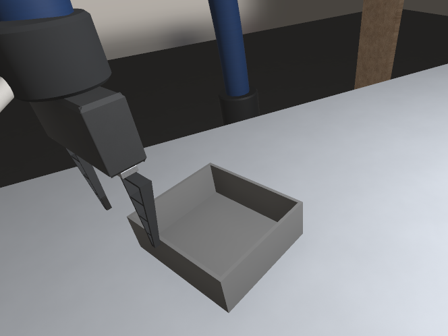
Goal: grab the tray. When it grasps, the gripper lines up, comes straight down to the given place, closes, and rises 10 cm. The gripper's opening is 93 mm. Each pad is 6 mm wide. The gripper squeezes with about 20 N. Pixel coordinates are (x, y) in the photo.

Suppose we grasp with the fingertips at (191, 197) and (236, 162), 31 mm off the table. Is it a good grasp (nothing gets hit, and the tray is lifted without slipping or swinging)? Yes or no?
Yes
